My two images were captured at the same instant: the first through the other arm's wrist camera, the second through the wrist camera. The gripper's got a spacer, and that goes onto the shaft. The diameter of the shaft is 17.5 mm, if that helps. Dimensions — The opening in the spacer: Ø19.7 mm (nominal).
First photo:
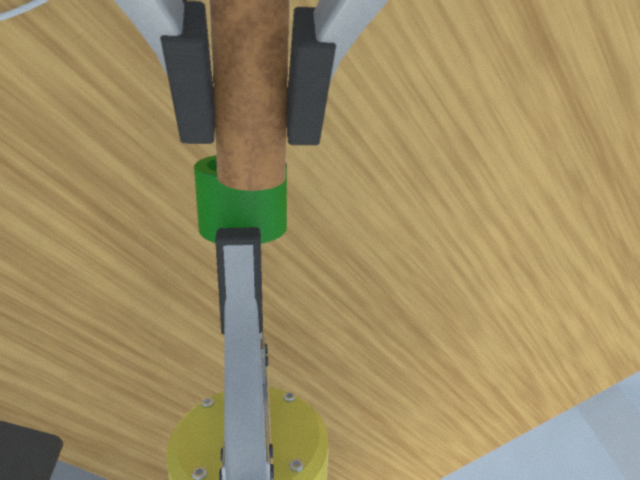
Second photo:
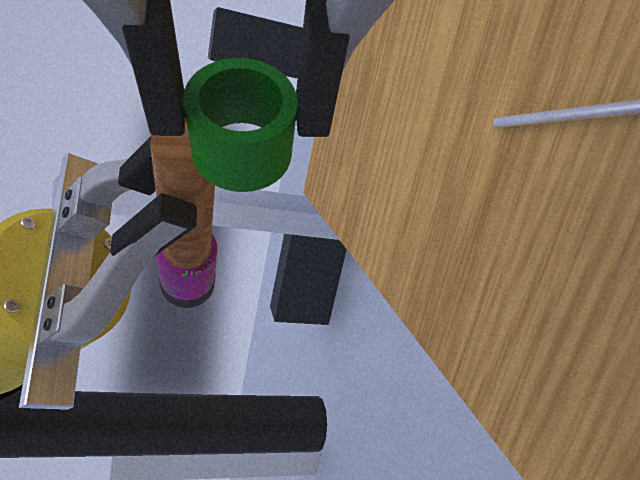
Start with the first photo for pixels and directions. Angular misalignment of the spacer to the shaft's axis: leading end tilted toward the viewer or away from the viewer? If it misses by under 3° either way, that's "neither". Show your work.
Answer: Leading end at (240, 163)
10 mm back along its center line: (242, 196)
If it were straight, that would be at (241, 195)
The difference has a component of 1.4 px toward the viewer
At about 1.4 px/mm, that's 1.4 / 1.4 = 1.0 mm
Its back end leans asin(1.0 / 10) = 6° that way, so its leading end points away from the viewer
Answer: Away
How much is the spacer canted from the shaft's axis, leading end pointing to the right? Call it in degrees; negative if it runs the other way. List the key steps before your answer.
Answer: Leading end at (240, 163)
10 mm back along its center line: (242, 196)
If it were straight, that would be at (241, 195)
The difference has a component of 0.6 px to the right
At about 3.41 px/mm, that's 0.6 / 3.41 = 0.2 mm
Its back end leans asin(0.2 / 10) = 1° that way, so its leading end points to the left
Answer: -1
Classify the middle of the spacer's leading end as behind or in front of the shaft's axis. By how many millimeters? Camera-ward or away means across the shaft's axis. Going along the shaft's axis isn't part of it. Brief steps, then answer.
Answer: The first photo: leading end at (240, 163), shaft at (251, 176)
The second photo: leading end at (242, 151), shaft at (184, 143)
Let g be the gap along the axis, d the offset away from the first photo's camera, and s the offset to the right in the first photo
s ≈ -2.8 mm
In the first photo it looks -3.7 mm out along the axis: 0.92 g - 0.38 d = -3.7
In the second photo it looks 15.0 mm across the axis (right is positive): 1.0 d + 0.06 s = 15.0
Solving: g = 2.2 mm, d = 15.2 mm
Answer: 15.2 mm behind
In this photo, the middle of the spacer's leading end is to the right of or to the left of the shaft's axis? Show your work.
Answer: Leading end at (240, 163), shaft at (251, 176)
Gap along the axis ≈ 2.3 mm
Pushed straight on, it lands at (240, 156)
Its miss has a component of 10.5 px to the left
Scale that way ≈ 3.7 px/mm
Offset = 10.5 / 3.7 = 2.8 mm
Answer: Left
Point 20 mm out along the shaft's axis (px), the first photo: (252, 243)
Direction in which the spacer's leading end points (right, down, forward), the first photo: [0.03, -0.92, -0.40]
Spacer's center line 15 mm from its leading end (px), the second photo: (241, 113)
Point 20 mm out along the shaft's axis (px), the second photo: (183, 91)
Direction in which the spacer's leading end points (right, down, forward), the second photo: [-0.12, 0.47, 0.87]
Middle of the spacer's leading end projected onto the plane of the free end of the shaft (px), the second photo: (241, 156)
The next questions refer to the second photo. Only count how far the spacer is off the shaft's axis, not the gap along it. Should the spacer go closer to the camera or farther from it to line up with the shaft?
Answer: Farther
